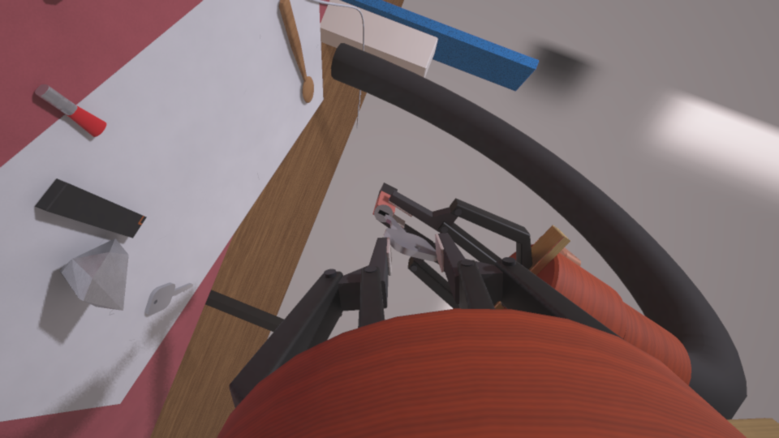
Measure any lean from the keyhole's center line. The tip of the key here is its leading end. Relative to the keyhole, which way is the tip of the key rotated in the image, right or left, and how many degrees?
Left, 21 degrees

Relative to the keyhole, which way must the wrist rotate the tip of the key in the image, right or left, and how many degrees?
Right, 21 degrees

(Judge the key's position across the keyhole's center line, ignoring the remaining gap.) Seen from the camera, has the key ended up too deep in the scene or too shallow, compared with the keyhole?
Too shallow

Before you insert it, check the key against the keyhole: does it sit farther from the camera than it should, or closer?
Closer

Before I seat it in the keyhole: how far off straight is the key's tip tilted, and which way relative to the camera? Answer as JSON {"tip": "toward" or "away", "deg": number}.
{"tip": "away", "deg": 4}

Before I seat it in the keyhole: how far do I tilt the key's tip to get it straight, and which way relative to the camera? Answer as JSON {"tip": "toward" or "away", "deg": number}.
{"tip": "toward", "deg": 4}

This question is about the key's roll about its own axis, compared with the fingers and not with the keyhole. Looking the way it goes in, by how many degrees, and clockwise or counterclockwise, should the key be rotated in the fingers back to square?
It should be rotated 28° counterclockwise back to square.

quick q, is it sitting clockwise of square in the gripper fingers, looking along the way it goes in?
yes

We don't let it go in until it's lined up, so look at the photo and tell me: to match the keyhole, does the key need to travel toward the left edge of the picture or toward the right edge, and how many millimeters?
Toward the left edge, 2.1 mm

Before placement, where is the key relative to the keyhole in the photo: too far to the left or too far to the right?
It's too far to the right.
